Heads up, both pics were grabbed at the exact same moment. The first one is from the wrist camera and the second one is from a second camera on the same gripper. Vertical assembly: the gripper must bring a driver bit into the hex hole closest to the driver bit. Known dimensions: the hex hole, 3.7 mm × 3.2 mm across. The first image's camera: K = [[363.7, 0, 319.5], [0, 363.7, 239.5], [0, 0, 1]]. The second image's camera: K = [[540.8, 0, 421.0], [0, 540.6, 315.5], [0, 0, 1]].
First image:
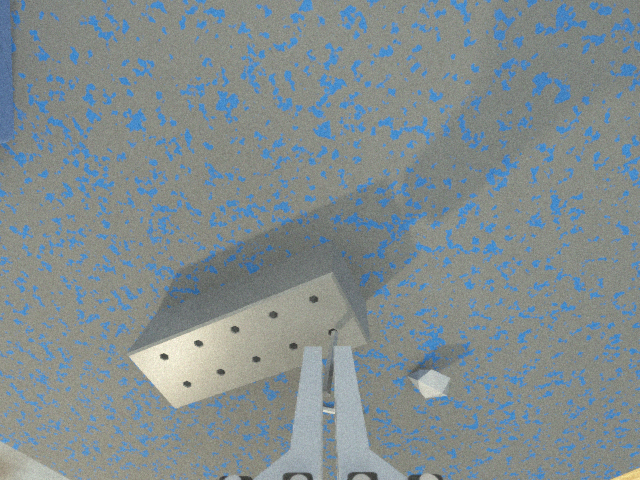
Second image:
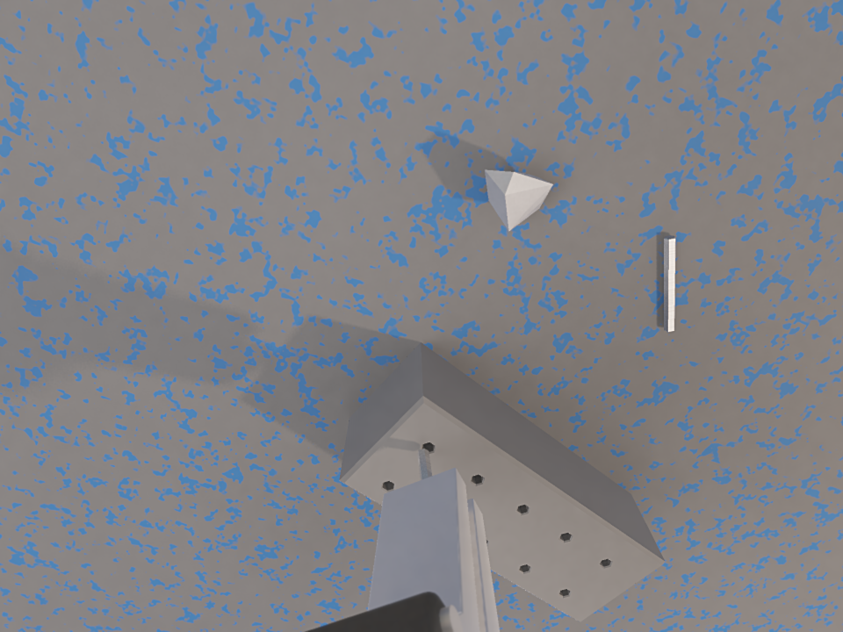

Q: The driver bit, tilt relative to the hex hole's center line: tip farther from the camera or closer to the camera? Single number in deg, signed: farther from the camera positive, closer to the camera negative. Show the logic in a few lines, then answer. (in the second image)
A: If it were straight, the driver bit would be seen about 40° from end-on
It's seen about 44° from end-on
Its rear end leans 44 - 40 = 4° farther from the camera, so its tip points closer to the camera
=> -4
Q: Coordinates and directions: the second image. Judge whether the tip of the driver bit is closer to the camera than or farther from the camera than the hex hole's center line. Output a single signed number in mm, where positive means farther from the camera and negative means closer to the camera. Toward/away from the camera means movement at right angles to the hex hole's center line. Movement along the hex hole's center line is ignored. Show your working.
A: The second image: tip at [422, 452], hex hole at [428, 448]
The first image: tip at [334, 332], hex hole at [333, 332]
Let g be the gap along the axis, d the offset away from the second image's camera, and s the offset to the right in the second image
s ≈ -1.5 mm
In the second image it looks 1.0 mm out along the axis: 0.64 g + 0.77 d + 0.01 s = 1.0
In the first image it looks 0.1 mm out along the axis: 0.63 g - 0.29 d + 0.72 s = 0.1
Solving: g = 1.8 mm, d = -0.2 mm
=> -0.2
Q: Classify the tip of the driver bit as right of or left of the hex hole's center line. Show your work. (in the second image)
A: Tip at [422, 452], hex hole at [428, 448]
Gap along the axis ≈ 1.8 mm
Pushed straight in, it lands at [422, 448]
Its miss has a component of 5.5 px left
Scale that way ≈ 3.66 px/mm
Offset = 5.5 / 3.66 = 1.5 mm
=> Left
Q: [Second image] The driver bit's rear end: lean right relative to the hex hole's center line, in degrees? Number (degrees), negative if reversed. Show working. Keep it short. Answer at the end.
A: Tip at [422, 452]
10 mm back along its center line: [426, 480]
If it were straight, that would be at [423, 478]
The difference has a component of 2.5 px right
At about 3.94 px/mm, that's 2.5 / 3.94 = 0.6 mm
Its rear end leans asin(0.6 / 10) = 3° that way, so its tip points left
=> 3
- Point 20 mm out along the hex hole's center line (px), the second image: [431, 503]
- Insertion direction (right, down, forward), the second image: [-0.02, -0.44, 0.90]
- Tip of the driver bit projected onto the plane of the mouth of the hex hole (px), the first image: [334, 330]
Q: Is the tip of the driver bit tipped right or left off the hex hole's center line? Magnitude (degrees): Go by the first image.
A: Right, 5 degrees
